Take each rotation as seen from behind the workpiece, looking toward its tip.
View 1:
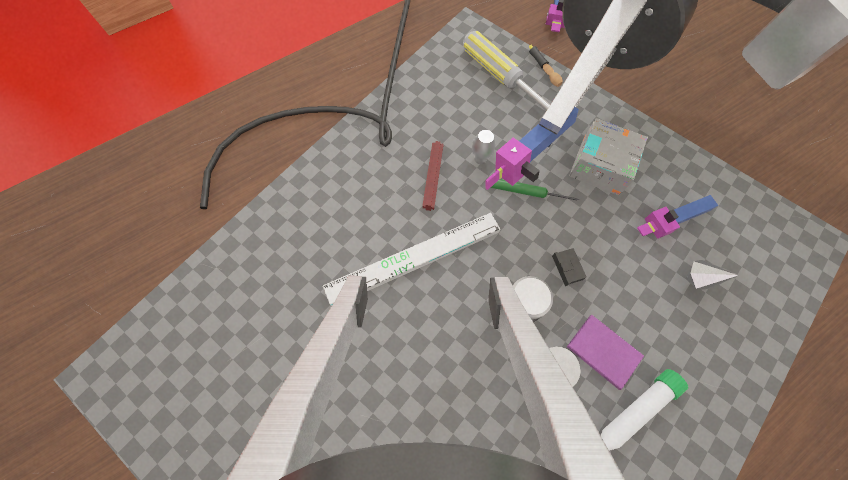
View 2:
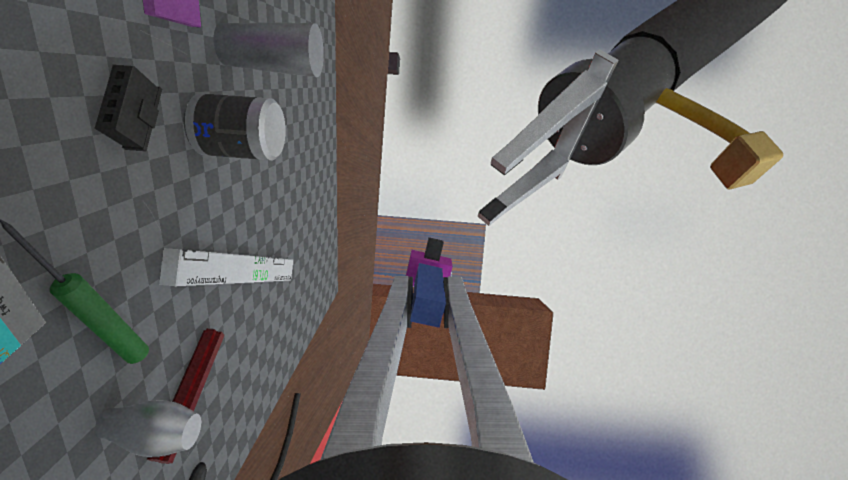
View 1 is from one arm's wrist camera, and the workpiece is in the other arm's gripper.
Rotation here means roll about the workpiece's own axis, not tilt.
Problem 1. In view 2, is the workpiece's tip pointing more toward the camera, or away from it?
away
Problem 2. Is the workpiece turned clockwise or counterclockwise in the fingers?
clockwise
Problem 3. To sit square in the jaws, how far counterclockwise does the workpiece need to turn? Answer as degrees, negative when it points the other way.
+13
